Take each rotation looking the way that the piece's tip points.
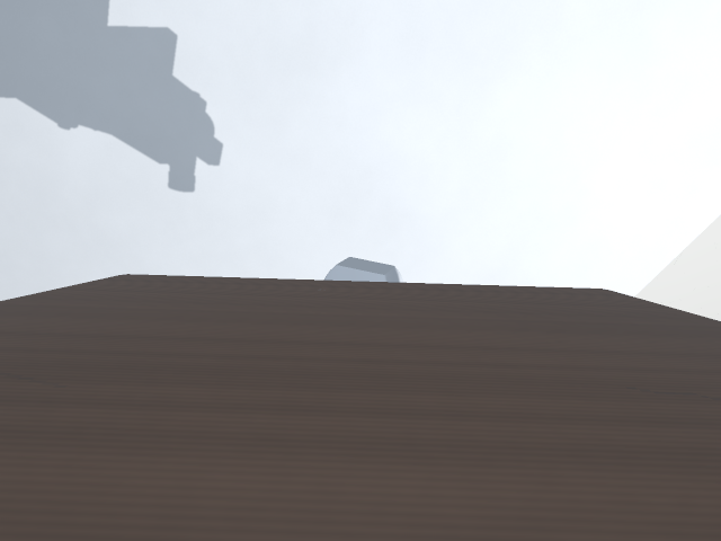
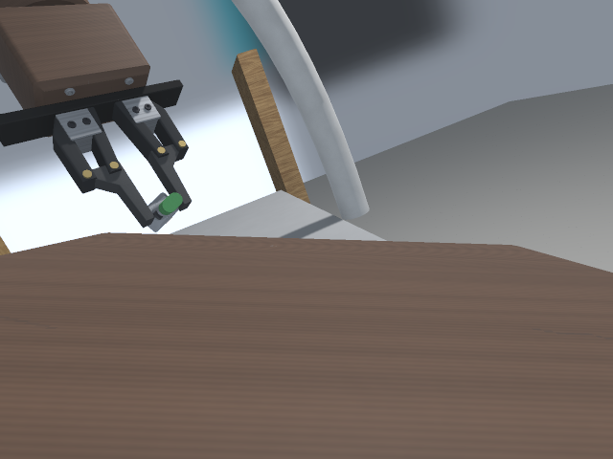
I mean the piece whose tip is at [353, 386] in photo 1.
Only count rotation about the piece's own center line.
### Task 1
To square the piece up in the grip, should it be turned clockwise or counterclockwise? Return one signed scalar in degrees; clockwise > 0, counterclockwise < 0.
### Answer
-20

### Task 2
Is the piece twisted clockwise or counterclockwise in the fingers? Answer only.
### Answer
clockwise
